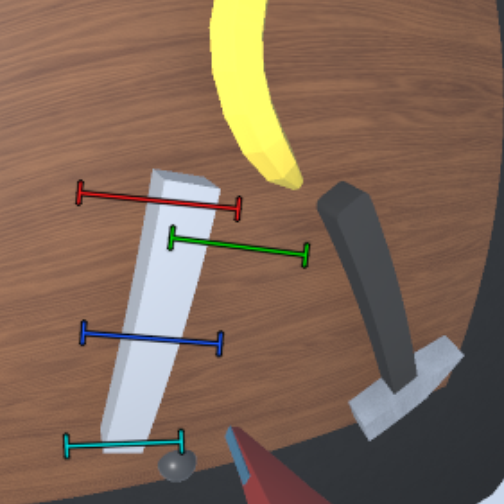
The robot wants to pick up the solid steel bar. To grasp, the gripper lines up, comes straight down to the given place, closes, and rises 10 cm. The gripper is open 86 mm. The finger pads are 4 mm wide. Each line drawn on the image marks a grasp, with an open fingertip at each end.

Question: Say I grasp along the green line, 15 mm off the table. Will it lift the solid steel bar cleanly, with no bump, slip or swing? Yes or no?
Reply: No
